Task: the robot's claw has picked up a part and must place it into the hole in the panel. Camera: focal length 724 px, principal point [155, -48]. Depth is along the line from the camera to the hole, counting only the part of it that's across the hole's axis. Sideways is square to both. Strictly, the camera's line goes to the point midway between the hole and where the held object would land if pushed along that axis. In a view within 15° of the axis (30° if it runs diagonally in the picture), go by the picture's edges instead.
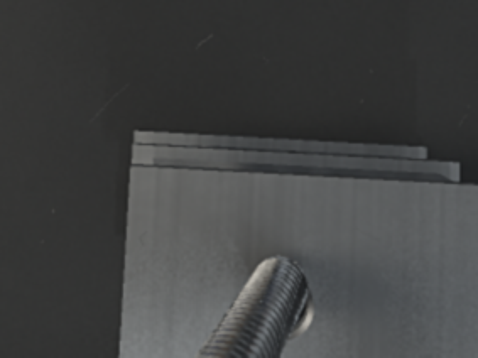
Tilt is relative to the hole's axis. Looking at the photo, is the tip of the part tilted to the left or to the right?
To the right.

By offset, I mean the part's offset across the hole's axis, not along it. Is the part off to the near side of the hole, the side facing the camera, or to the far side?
near
